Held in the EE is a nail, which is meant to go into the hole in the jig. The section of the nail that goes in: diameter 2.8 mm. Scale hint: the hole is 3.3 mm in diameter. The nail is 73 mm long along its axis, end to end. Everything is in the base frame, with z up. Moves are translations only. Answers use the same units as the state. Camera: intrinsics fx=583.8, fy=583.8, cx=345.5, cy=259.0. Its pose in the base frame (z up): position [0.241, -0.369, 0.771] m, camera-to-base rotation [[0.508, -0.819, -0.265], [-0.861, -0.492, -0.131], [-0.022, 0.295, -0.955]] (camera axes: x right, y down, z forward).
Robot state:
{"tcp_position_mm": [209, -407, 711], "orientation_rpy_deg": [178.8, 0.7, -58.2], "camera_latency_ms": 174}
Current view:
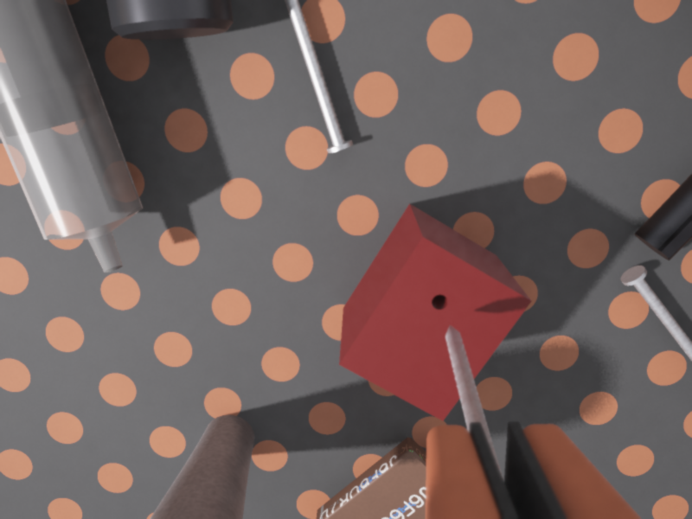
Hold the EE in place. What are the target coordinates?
[209, -407, 711]
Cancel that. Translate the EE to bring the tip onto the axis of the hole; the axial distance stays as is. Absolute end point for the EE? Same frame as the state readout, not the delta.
[211, -404, 711]
